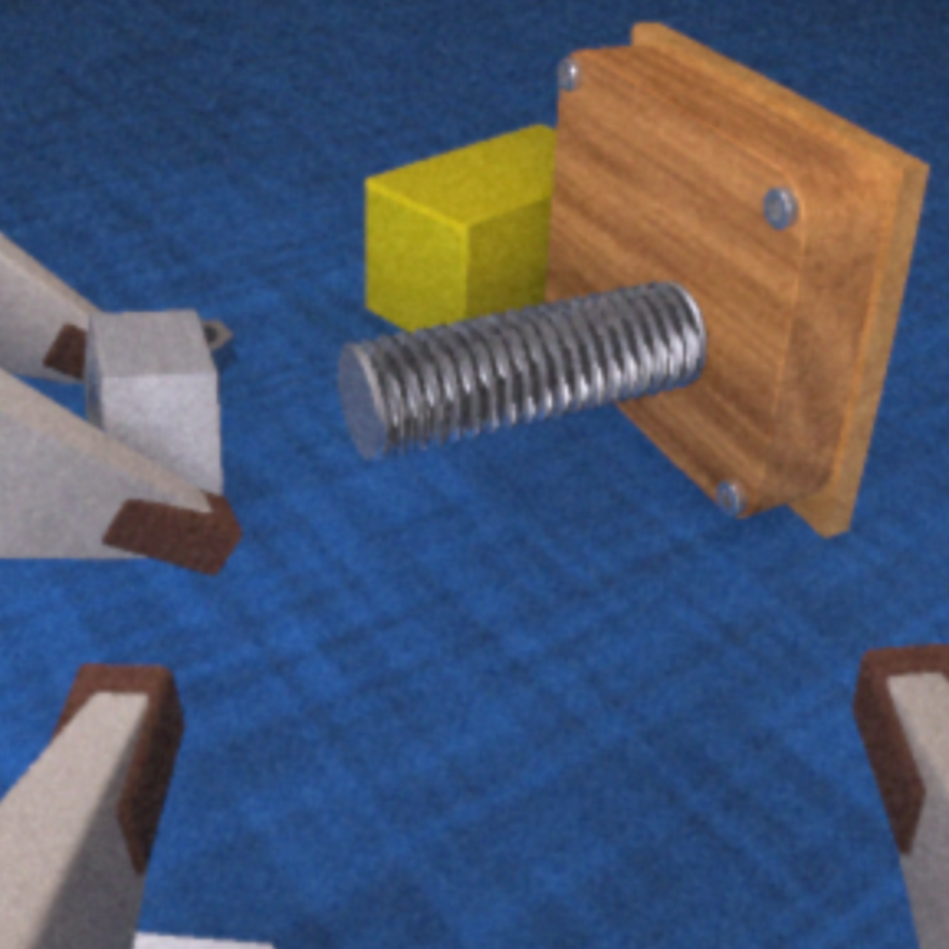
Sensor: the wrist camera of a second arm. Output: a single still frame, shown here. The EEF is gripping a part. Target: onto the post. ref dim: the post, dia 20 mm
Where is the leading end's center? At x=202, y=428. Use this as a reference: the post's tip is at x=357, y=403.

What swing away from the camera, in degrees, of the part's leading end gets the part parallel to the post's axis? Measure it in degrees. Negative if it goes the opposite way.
0.2
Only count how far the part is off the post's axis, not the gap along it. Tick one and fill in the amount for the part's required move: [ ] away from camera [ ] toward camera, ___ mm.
Toward camera, 3 mm
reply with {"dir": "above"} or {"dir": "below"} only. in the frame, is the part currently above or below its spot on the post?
{"dir": "above"}
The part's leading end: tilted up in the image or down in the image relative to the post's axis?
Down
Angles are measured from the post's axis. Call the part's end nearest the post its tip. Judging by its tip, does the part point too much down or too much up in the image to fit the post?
down
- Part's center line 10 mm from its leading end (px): x=139, y=432
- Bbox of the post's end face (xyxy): [337, 347, 377, 458]
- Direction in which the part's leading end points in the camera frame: [0.91, -0.04, 0.42]
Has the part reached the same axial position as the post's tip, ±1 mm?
No
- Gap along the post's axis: 25 mm
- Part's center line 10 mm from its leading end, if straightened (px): x=140, y=441
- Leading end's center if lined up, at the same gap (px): x=207, y=435
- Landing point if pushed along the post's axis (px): x=349, y=396
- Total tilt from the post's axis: 8.5°
